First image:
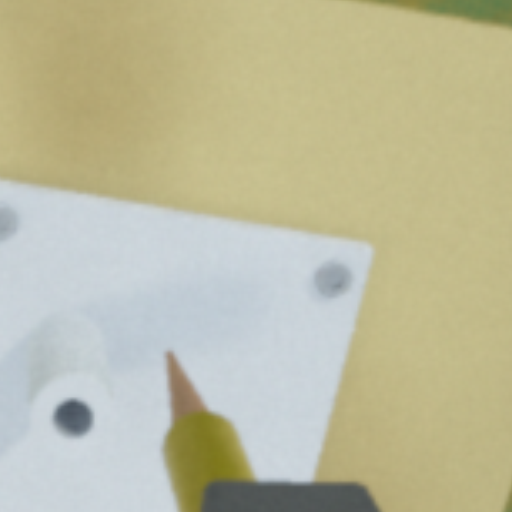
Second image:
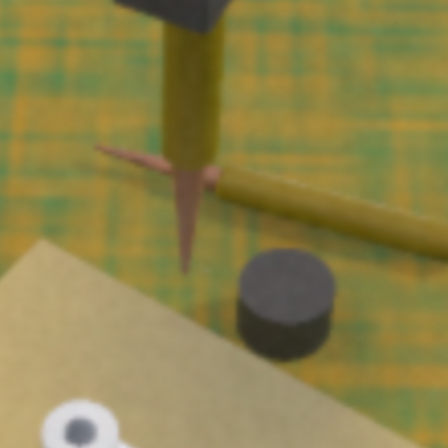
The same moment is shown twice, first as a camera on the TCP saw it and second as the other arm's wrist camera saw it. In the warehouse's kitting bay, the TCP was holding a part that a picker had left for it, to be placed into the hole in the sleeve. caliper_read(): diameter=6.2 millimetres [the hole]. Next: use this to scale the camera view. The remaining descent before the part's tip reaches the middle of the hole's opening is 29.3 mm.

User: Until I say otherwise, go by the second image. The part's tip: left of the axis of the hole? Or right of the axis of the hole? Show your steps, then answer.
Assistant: Tip at (185, 271), hole at (80, 431)
Gap along the axis ≈ 29.3 mm
Pushed straight in, it lands at (181, 378)
Its miss has a component of 101.8 px right
Scale that way ≈ 5.82 px/mm
Offset = 101.8 / 5.82 = 17.5 mm
=> Right
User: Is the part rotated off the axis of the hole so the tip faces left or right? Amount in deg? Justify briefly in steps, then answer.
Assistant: Tip at (185, 271)
50 mm back along its center line: (192, 67)
If it were straight, that would be at (191, 49)
The difference has a component of 0.4 px right
At about 7.03 px/mm, that's 0.4 / 7.03 = 0.1 mm
Its tail end leans asin(0.1 / 50) = 0° that way
=> 0°
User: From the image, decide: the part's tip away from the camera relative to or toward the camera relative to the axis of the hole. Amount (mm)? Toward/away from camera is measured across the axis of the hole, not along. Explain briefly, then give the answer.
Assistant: The second image: tip at (185, 271), hole at (80, 431)
The first image: tip at (169, 354), hole at (73, 419)
Let g be the gap along the axis, d the offset away from the second image's camera, and s the offset to the right in the second image
s ≈ 17.5 mm
In the second image it looks 25.2 mm out along the axis: 0.57 g + 0.82 d - 0.04 s = 25.2
In the first image it looks -6.8 mm out along the axis: 0.3 g - 0.9 d - 0.32 s = -6.8
Solving: g = 29.4 mm, d = 11.1 mm
=> 11.1 mm away
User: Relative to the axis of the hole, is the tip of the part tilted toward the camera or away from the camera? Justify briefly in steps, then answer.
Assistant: Tip at (185, 271)
50 mm back along its center line: (192, 67)
If it were straight, that would be at (191, 49)
The difference has a component of 17.0 px toward the camera
At about 4.96 px/mm, that's 17.0 / 4.96 = 3.4 mm
Its tail end leans asin(3.4 / 50) = 4° that way, so its tip points away from the camera
=> Away
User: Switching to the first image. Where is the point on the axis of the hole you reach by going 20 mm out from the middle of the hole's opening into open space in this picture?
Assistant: (77, 463)
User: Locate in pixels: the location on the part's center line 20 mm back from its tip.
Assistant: (188, 410)
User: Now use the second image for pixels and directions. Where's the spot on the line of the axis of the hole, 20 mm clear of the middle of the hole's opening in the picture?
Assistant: (77, 361)
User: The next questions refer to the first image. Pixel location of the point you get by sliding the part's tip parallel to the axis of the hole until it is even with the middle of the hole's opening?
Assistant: (152, 299)
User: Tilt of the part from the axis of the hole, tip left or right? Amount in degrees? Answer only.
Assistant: 1° left
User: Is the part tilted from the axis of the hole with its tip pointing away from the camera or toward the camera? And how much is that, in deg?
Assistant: 4° toward
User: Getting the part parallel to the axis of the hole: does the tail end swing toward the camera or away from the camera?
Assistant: Toward
